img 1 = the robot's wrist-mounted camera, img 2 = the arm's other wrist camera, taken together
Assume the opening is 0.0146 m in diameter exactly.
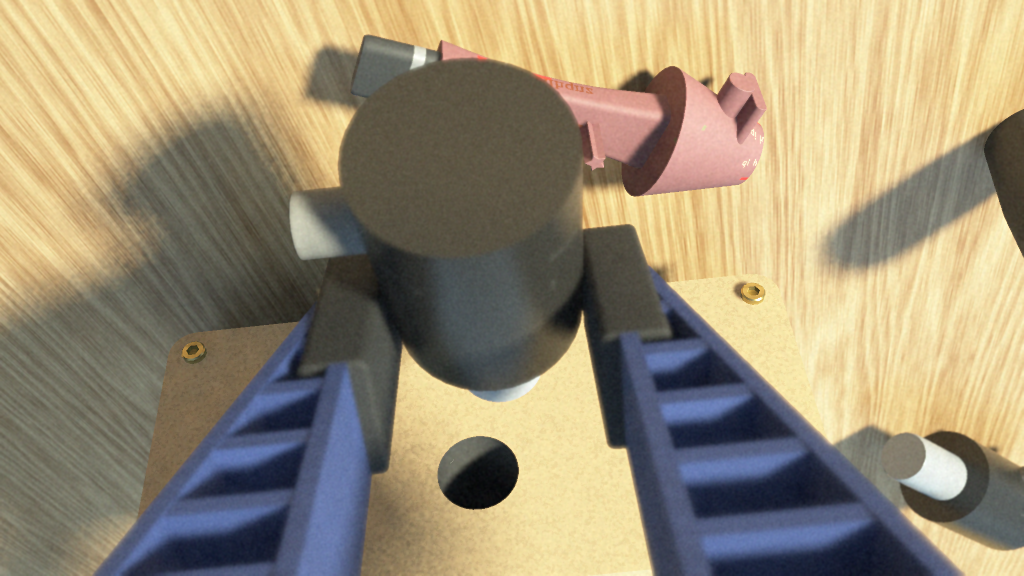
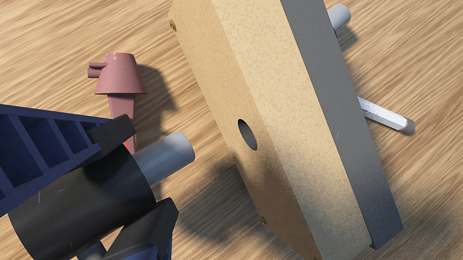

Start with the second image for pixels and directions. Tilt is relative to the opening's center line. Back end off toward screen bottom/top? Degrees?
Toward screen bottom, 2°
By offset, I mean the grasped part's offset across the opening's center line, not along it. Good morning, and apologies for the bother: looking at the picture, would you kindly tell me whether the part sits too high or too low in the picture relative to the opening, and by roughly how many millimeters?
Too high, by 7.8 mm
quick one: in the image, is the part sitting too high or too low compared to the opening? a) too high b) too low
a
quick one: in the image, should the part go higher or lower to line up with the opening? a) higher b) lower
b
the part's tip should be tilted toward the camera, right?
yes
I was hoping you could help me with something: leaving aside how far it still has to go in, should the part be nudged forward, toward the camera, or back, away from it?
forward
